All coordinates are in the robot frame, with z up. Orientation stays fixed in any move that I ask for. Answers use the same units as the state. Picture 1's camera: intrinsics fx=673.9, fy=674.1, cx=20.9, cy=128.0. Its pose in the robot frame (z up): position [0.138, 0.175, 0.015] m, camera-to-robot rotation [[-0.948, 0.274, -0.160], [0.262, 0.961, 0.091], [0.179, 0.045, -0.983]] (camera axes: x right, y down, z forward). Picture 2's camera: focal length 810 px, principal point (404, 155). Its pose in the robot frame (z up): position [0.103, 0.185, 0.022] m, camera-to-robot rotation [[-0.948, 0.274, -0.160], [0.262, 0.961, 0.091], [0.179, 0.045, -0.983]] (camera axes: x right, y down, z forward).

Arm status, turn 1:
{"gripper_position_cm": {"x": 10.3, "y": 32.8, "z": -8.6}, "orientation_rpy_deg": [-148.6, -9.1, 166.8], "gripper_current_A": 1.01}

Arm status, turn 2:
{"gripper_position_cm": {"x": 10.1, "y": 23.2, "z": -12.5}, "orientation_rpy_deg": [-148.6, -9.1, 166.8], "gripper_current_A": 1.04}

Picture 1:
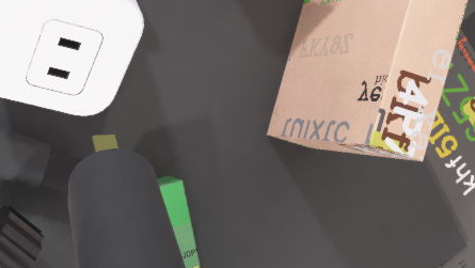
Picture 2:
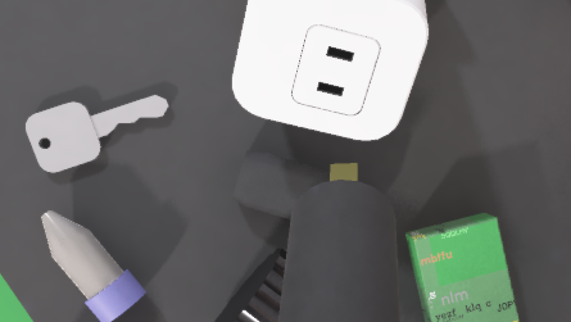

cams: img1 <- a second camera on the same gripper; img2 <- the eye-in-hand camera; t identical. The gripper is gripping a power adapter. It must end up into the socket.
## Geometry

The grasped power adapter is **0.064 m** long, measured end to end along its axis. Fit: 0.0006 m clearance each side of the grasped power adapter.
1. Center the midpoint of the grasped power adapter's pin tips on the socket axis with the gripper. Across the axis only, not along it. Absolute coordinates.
{"x": 10.7, "y": 23.4, "z": -12.8}
